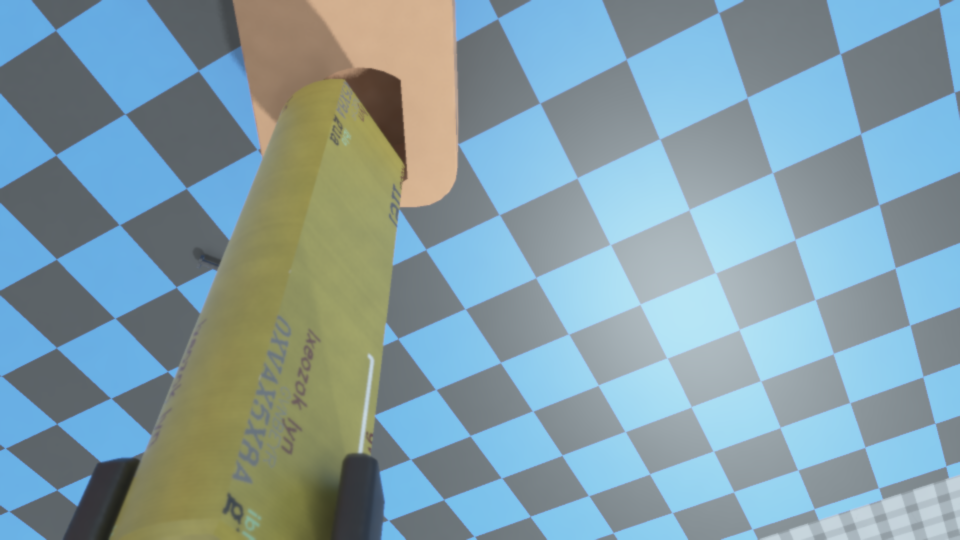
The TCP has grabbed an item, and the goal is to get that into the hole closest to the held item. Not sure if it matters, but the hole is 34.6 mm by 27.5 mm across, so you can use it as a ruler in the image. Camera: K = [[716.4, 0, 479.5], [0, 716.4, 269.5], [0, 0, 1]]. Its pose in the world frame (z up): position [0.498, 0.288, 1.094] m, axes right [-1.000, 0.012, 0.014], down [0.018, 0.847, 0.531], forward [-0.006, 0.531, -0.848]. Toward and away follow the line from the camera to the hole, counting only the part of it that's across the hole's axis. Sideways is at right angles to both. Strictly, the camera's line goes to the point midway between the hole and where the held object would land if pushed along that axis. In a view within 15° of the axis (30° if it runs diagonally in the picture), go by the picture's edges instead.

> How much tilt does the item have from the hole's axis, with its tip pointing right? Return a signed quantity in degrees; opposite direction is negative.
-3

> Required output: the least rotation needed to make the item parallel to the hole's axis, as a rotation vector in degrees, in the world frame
[9, 0, 0]

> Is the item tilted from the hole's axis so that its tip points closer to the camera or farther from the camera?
Closer

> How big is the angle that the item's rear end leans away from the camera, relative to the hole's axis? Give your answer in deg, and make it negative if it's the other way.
+8

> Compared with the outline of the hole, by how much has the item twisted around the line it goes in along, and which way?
Anticlockwise, 27°.

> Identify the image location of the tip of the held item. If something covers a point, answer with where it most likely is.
[344, 137]

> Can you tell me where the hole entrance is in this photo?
[366, 131]

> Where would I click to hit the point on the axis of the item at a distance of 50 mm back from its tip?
[313, 265]

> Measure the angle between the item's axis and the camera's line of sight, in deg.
31°

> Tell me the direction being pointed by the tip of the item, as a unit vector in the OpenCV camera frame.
[-0.02, -0.65, 0.76]

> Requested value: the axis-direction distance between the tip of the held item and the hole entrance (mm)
10.5 mm

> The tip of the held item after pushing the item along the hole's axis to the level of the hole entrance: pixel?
[350, 122]

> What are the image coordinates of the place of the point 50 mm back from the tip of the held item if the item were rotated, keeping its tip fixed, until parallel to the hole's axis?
[307, 233]
